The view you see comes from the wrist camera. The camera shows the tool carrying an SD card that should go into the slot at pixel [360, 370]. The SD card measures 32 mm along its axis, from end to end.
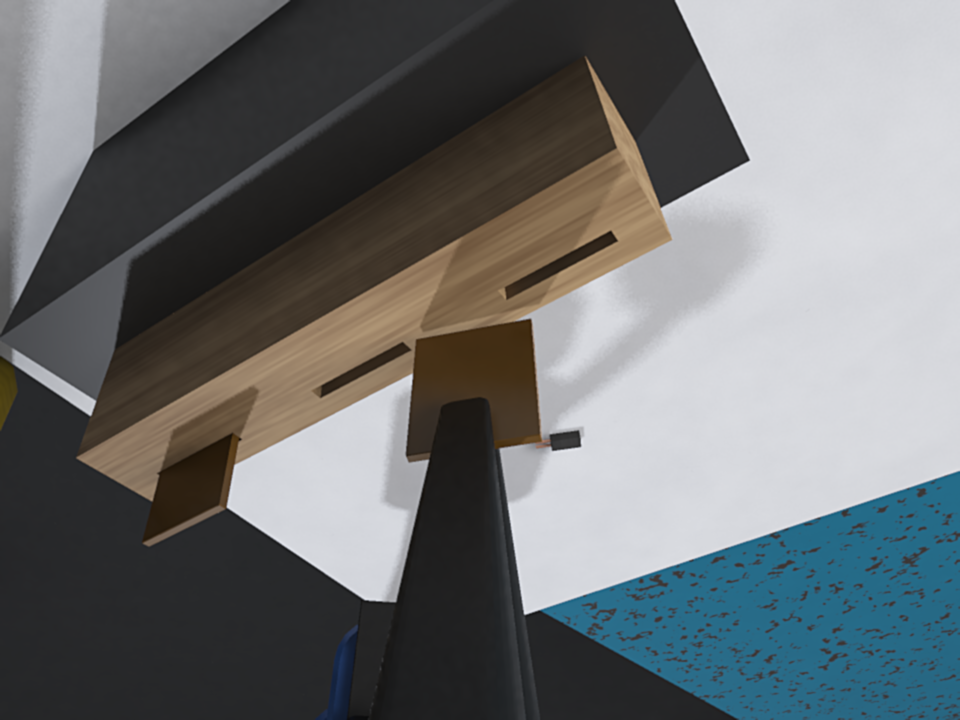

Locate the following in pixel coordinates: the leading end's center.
(474, 332)
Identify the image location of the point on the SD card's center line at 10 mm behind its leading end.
(474, 364)
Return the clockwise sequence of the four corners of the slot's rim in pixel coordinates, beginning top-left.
(310, 390), (402, 341), (411, 350), (320, 398)
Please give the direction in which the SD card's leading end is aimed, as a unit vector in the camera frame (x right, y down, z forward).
[0.00, -0.66, 0.75]
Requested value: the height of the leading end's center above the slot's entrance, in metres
0.0025
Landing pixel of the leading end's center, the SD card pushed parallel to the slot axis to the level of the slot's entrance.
(473, 323)
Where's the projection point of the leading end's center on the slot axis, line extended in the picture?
(359, 379)
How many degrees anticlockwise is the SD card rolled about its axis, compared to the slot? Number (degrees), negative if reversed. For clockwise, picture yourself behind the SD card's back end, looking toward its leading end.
-20
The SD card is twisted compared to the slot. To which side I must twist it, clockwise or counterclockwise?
Counterclockwise
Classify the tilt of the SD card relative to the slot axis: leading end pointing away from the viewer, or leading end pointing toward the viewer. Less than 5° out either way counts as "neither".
neither
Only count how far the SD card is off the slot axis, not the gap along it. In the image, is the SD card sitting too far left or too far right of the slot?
Right
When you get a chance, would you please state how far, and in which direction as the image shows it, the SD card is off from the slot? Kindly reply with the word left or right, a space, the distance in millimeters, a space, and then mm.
right 23.8 mm
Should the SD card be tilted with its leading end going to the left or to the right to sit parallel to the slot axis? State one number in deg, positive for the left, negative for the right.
4
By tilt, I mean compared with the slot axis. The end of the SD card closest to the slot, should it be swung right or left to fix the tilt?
It should be swung left.
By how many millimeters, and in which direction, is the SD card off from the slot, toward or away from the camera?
13.4 mm toward the camera
